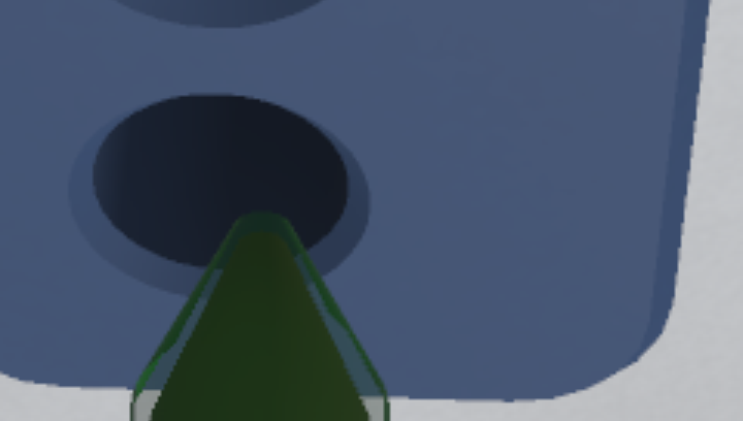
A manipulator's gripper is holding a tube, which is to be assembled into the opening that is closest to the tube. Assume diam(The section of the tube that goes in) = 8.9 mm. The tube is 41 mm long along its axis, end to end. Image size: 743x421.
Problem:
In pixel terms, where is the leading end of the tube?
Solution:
(262, 232)
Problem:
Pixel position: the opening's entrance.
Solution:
(219, 200)
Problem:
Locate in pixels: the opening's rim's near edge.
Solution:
(225, 110)
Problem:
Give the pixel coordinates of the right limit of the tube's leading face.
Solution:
(292, 233)
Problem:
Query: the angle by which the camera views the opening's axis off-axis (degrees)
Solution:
48
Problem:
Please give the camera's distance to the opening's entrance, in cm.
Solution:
10.5 cm
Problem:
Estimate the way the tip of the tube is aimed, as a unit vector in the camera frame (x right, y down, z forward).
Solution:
[0.00, -0.61, 0.79]
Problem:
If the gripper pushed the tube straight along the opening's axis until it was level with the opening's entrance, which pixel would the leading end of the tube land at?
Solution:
(264, 203)
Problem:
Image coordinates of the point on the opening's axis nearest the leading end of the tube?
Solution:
(216, 228)
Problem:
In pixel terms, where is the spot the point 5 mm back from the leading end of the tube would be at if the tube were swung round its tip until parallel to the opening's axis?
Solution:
(254, 340)
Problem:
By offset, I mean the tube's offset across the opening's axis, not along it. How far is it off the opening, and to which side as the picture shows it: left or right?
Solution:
2 mm to the right
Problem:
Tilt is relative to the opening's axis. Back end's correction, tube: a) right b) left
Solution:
b
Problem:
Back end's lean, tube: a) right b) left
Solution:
a
